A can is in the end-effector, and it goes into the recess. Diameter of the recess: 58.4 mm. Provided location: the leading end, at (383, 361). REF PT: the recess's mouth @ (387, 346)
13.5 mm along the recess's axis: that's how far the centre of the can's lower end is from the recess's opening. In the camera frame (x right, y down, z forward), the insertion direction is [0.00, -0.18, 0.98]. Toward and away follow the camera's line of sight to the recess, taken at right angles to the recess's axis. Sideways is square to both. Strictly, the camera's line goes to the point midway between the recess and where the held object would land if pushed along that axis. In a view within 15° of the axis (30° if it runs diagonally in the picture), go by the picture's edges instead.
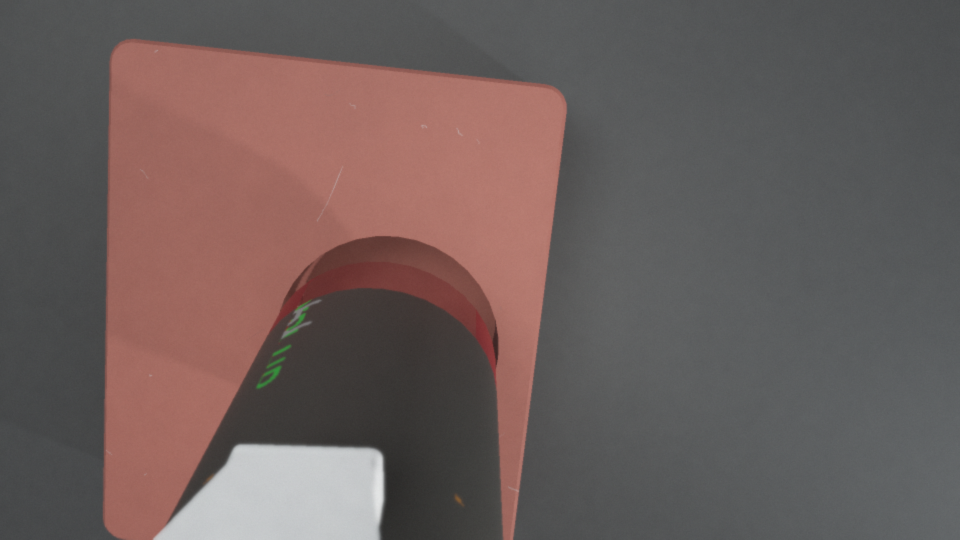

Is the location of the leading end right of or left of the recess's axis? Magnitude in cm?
0.0 cm

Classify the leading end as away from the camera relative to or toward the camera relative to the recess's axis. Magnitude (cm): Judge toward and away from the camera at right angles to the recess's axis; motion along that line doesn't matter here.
0.0 cm

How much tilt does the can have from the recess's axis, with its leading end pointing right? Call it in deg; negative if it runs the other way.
-5

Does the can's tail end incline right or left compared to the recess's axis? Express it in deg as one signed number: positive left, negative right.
-5

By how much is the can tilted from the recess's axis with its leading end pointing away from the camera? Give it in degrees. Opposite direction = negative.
-13

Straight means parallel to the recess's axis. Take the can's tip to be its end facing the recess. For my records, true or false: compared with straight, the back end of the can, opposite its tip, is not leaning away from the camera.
False
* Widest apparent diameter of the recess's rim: 224 px
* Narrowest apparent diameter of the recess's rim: 213 px
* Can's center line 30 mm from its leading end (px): (366, 436)
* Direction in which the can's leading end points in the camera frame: [0.00, -0.41, 0.91]
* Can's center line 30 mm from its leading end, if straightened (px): (365, 405)
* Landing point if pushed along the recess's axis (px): (389, 346)
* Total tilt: 14 degrees
